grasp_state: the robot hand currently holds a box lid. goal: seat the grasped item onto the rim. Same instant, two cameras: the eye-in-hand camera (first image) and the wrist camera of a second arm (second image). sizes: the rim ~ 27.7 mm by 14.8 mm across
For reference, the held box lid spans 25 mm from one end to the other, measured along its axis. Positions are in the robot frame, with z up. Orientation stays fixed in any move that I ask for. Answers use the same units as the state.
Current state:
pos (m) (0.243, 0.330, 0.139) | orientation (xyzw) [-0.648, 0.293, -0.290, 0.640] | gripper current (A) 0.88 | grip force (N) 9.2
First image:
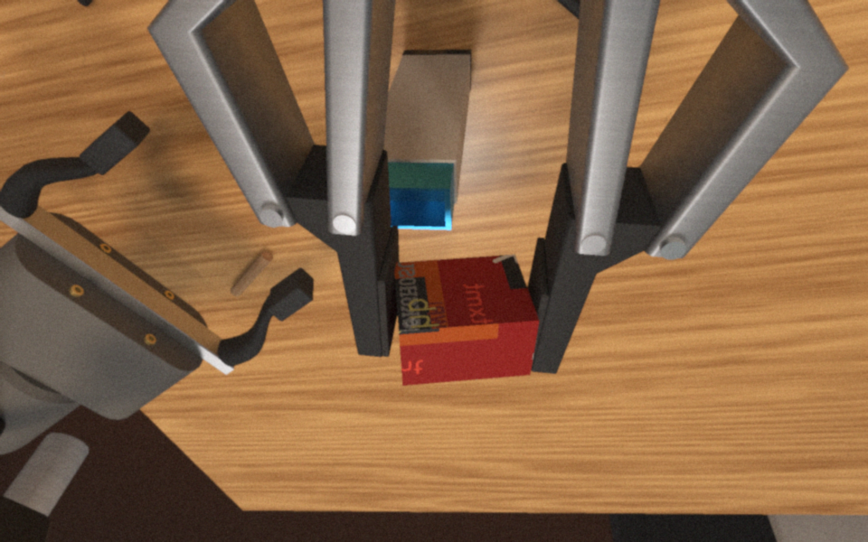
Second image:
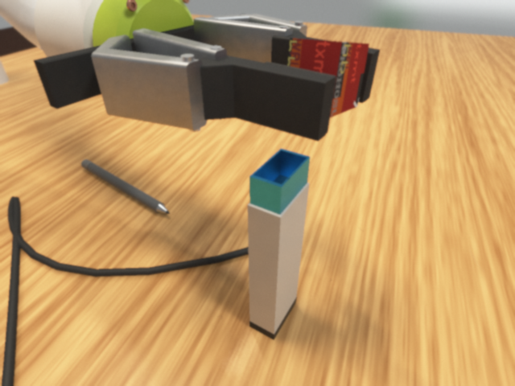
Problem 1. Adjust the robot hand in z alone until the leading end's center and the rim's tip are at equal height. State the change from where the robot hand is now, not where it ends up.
(0.000, 0.000, -0.022)
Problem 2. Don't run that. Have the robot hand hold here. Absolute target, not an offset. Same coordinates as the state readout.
(0.243, 0.330, 0.139)
